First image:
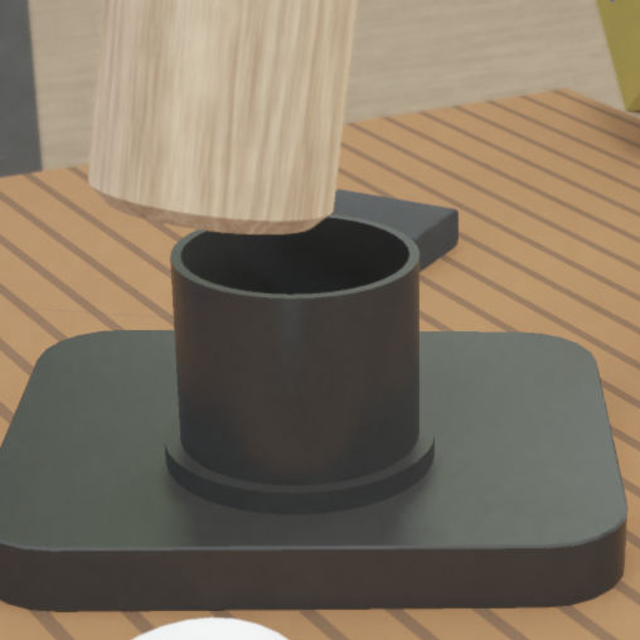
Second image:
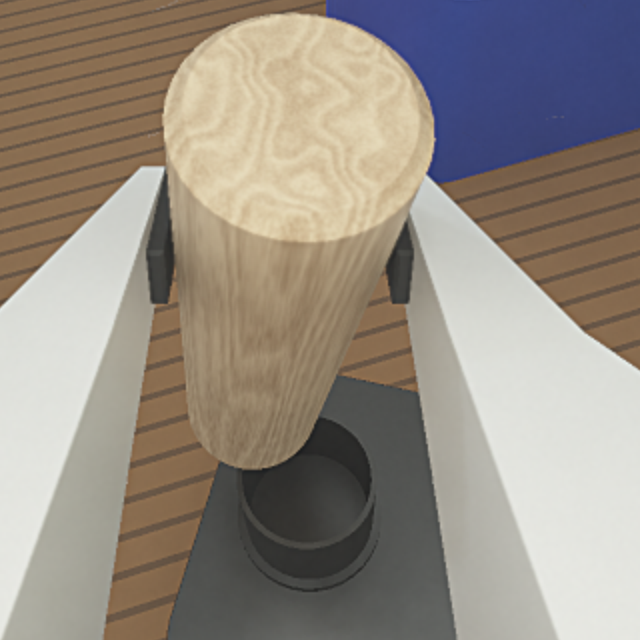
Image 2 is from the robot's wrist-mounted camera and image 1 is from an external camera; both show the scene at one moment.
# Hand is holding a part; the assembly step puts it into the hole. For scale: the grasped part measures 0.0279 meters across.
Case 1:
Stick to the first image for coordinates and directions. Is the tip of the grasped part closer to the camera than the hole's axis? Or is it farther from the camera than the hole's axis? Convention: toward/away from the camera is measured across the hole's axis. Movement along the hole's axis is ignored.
Closer
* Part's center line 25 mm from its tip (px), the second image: (257, 371)
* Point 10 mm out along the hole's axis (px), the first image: (293, 176)
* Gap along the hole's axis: 10.3 mm
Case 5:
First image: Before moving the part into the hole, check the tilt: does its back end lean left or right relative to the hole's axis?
Right
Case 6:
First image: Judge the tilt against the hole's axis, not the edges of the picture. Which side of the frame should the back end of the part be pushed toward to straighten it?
Left
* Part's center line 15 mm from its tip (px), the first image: (223, 81)
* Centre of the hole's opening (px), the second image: (306, 476)
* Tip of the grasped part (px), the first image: (210, 211)
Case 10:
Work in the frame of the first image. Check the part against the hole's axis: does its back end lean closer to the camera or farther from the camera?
Farther
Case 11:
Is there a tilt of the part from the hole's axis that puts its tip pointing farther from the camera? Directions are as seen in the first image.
No
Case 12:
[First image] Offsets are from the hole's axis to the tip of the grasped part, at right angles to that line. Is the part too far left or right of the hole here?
left
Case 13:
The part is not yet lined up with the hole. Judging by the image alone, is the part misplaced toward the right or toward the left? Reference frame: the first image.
Toward the left
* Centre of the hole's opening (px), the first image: (295, 253)
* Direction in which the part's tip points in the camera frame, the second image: [-0.07, 0.46, 0.89]
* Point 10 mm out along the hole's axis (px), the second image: (305, 459)
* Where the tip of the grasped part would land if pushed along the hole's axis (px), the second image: (255, 424)
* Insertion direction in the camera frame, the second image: [0.05, 0.59, 0.80]
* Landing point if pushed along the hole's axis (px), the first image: (214, 294)
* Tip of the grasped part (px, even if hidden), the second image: (252, 405)
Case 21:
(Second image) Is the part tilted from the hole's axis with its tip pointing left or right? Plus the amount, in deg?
6° left
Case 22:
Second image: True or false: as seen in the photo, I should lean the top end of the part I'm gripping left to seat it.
True
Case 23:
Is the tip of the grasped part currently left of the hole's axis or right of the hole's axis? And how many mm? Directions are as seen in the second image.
9.8 mm left
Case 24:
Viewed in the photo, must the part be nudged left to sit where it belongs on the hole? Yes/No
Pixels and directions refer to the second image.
No
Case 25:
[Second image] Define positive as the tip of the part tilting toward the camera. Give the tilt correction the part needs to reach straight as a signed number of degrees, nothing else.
10
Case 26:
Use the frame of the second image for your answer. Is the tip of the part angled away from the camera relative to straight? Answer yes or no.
yes
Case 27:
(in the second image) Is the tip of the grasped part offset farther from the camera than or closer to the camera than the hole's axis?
Farther
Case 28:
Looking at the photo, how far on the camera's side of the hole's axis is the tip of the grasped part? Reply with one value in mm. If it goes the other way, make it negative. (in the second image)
-13.5
